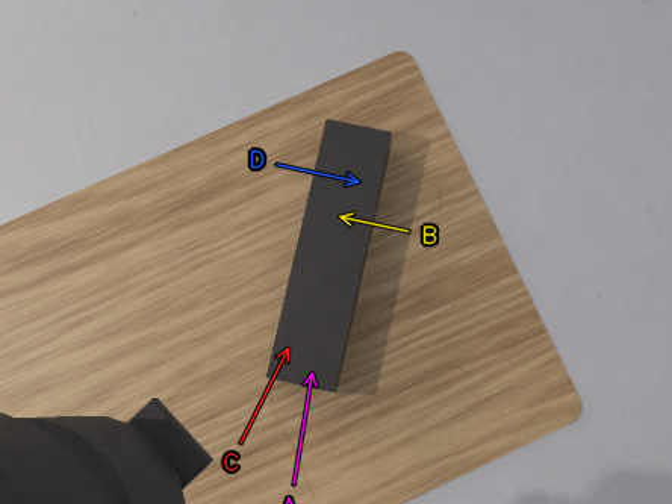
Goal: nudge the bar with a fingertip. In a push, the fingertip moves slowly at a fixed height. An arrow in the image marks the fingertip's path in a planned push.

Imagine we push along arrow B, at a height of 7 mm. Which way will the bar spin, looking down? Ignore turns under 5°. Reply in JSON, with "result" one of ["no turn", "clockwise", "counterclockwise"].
{"result": "counterclockwise"}

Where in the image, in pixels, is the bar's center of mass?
[331, 256]

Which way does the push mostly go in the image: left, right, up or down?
left

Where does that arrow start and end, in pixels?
From [408, 231] to [340, 217]
